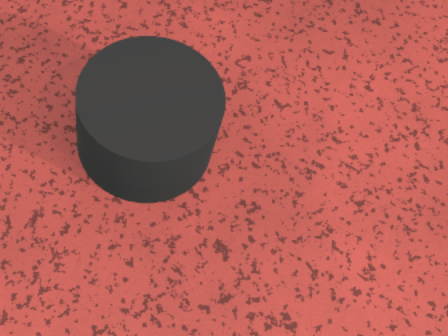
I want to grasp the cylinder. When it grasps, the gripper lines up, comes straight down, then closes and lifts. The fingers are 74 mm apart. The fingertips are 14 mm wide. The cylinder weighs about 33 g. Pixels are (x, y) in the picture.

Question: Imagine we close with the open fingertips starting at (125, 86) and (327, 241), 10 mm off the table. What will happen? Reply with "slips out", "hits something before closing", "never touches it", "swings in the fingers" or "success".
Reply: hits something before closing
